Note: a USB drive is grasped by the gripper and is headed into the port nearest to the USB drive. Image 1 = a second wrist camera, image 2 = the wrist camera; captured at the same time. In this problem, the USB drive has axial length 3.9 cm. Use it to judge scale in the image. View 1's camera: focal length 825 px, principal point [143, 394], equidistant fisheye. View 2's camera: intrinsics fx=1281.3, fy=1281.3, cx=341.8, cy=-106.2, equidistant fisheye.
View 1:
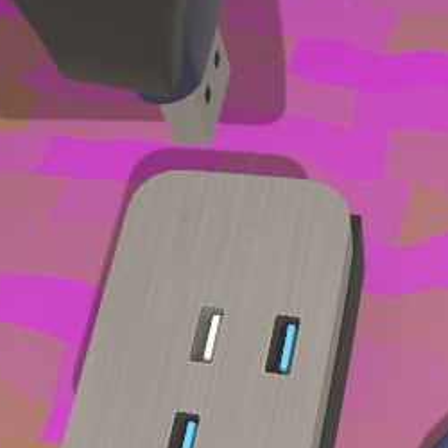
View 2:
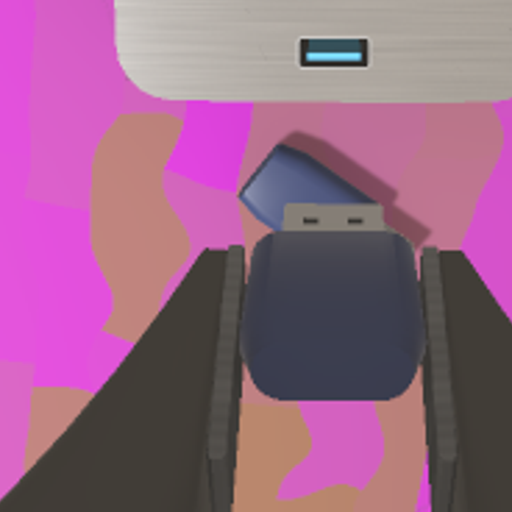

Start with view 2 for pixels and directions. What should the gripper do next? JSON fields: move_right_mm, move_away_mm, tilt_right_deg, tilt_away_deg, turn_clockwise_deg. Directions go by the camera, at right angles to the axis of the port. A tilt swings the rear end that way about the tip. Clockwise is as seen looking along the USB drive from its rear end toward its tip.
{"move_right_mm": 0.0, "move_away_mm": -0.2, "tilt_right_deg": 0, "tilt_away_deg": 0, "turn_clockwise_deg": 0}
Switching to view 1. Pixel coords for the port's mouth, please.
[282, 344]
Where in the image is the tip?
[204, 106]
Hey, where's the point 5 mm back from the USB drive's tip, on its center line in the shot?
[194, 80]
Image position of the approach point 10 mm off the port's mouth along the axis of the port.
[276, 325]
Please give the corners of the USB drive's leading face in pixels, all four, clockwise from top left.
[196, 67], [231, 68], [212, 147], [175, 145]
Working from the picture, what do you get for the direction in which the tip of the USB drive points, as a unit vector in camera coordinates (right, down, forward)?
[0.27, 0.31, 0.91]
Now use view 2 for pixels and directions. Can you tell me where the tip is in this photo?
[333, 219]
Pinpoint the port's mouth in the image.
[334, 52]
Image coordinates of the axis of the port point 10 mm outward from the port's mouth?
[334, 68]
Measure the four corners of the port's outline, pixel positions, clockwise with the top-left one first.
[299, 38], [369, 39], [368, 66], [299, 66]
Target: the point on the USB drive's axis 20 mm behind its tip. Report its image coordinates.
[332, 289]
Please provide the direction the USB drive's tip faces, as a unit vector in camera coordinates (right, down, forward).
[0.00, -0.14, 0.99]
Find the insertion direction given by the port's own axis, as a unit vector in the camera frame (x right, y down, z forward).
[-0.01, -0.14, 0.99]
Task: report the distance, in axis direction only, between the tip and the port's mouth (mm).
77.8
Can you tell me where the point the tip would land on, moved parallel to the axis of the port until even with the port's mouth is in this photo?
[333, 54]
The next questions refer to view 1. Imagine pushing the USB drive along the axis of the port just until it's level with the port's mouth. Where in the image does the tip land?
[283, 344]
